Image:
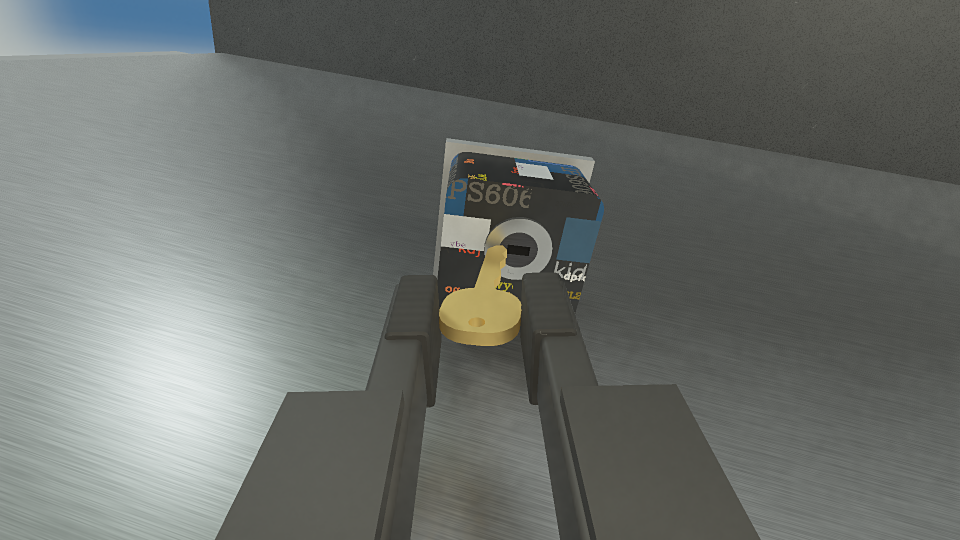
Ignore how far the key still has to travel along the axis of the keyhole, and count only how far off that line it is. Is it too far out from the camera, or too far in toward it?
Too far in toward the camera, 2.1 mm.
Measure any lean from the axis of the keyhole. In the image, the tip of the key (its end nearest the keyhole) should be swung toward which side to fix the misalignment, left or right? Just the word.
left
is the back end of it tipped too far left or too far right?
left
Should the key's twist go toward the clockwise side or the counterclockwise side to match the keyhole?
clockwise
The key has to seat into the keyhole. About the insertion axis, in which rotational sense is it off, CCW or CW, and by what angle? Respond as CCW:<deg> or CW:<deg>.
CCW:7
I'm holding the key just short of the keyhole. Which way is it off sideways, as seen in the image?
Left.
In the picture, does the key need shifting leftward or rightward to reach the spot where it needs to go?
It needs shifting rightward.
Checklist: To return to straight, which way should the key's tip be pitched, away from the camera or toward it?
The tip should be pitched 3° toward the camera.
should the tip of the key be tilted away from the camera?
no
